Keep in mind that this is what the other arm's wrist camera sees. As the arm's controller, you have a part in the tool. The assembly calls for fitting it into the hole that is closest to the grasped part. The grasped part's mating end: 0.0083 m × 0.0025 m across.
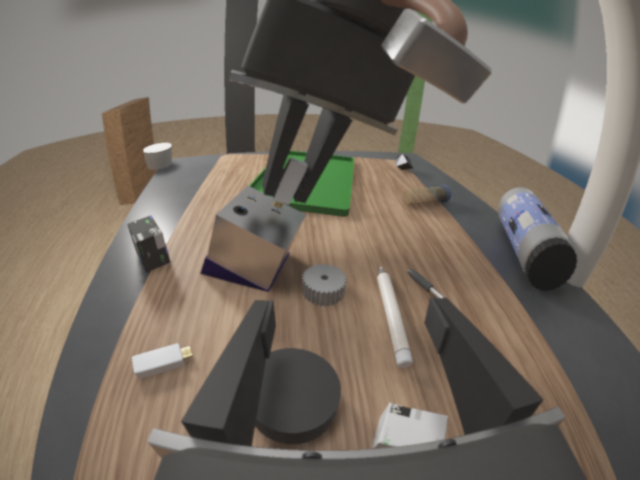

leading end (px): (277, 207)
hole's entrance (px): (275, 211)
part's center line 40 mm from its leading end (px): (297, 164)
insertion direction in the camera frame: [-0.39, 0.72, 0.57]
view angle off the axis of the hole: 56.0 degrees
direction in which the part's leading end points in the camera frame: [-0.44, 0.76, 0.48]
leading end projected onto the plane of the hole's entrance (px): (274, 212)
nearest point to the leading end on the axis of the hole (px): (278, 205)
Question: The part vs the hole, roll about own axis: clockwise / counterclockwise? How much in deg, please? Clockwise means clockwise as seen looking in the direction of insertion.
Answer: Hard to tell from this view: somewhere between 10.0 degrees counterclockwise and 51.0 degrees counterclockwise. I'd look again from closer, or from another side.
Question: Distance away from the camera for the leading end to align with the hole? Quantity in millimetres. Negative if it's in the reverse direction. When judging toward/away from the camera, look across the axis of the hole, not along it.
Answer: 2
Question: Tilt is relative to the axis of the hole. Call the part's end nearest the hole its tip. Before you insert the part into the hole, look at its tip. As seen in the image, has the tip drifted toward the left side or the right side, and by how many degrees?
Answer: The left side, 2.9 degrees
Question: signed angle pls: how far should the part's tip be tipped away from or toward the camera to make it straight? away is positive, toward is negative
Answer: +5.9°
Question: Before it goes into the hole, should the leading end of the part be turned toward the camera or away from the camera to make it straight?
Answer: away
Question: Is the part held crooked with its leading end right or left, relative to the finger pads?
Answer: left
